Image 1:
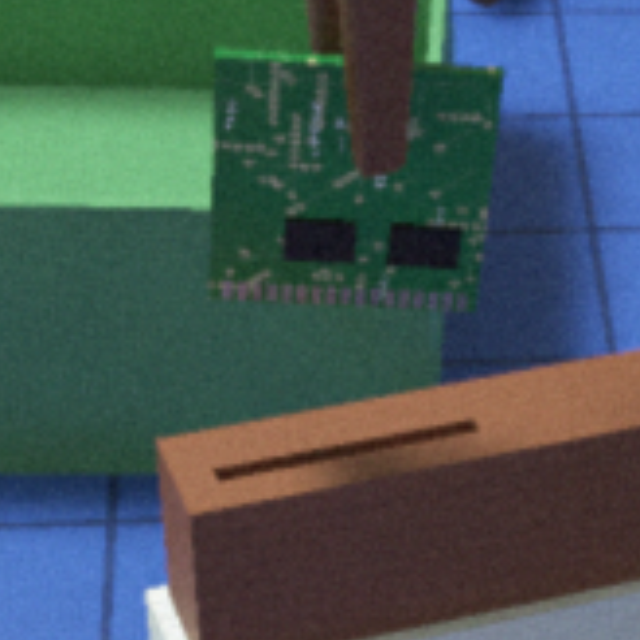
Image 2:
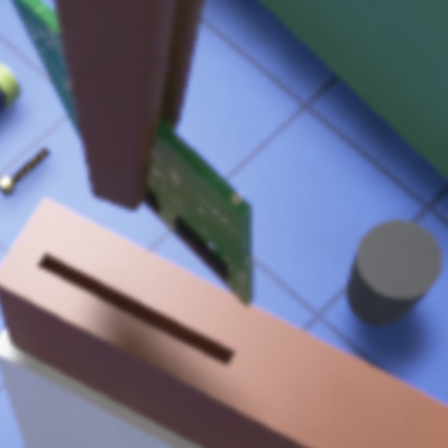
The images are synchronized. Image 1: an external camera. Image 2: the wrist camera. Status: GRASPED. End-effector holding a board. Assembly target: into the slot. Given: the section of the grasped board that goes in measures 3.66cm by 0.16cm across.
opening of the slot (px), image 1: (348, 449)
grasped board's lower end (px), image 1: (342, 302)
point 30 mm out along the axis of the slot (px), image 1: (342, 269)
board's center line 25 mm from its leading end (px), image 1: (352, 178)
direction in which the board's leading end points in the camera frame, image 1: [-0.16, 0.61, 0.78]
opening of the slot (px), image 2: (135, 308)
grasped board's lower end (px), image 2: (166, 221)
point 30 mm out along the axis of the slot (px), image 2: (138, 215)
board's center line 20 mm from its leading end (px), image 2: (152, 177)
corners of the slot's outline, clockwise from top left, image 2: (45, 251), (236, 351), (227, 366), (36, 266)
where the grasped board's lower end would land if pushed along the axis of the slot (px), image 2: (161, 284)
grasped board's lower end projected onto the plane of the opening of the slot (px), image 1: (347, 423)
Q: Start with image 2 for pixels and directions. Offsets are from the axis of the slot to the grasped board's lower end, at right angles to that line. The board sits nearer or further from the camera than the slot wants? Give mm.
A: Further, 5 mm.
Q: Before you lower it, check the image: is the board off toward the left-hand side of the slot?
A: No
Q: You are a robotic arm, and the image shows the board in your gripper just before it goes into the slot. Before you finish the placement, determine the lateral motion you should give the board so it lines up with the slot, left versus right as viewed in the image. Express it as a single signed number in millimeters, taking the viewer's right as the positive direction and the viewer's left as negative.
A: -4 mm
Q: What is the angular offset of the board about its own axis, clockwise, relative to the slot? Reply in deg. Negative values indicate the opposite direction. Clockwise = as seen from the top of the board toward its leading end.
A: +17
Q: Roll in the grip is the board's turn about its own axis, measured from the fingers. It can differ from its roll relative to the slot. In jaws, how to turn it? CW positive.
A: -24°
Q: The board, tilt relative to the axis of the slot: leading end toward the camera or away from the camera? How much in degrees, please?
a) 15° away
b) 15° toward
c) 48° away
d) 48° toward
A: a
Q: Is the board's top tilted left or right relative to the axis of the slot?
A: left
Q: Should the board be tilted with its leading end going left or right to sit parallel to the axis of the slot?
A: left
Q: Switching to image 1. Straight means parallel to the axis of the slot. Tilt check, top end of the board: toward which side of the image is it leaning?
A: Right
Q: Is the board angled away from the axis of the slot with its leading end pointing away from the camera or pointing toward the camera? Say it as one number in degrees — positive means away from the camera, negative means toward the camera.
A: +16
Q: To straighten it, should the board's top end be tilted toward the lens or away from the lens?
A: Away from the lens, 16 degrees.
